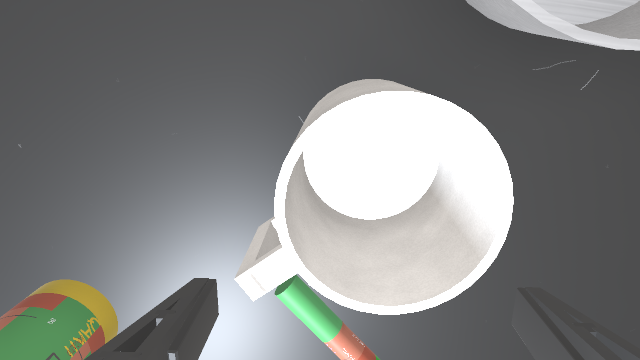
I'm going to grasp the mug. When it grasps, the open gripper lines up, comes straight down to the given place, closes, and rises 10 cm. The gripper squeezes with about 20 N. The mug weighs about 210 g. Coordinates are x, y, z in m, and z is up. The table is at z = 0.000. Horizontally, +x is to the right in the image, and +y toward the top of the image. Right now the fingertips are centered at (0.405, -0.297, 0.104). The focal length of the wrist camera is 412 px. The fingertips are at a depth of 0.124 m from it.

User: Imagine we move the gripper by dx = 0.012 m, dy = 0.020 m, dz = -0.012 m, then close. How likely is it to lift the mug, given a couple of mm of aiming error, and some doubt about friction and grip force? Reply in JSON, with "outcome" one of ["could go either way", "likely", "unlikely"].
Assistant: {"outcome": "unlikely"}

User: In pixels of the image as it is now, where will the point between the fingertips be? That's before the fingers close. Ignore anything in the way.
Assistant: (401, 224)

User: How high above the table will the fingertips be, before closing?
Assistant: 0.092 m

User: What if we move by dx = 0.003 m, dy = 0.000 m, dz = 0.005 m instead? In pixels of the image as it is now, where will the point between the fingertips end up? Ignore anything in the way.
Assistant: (375, 310)

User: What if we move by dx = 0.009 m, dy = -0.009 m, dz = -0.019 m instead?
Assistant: (386, 295)

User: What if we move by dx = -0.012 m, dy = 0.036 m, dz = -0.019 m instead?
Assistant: (325, 168)

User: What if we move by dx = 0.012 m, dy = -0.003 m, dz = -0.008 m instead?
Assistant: (400, 296)

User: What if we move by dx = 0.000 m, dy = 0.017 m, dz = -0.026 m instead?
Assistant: (360, 216)

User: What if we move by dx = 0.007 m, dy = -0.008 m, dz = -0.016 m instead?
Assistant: (381, 294)

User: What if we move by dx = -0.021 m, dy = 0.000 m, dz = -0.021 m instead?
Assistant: (300, 266)

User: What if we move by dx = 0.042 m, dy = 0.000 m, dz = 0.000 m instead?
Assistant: (503, 303)
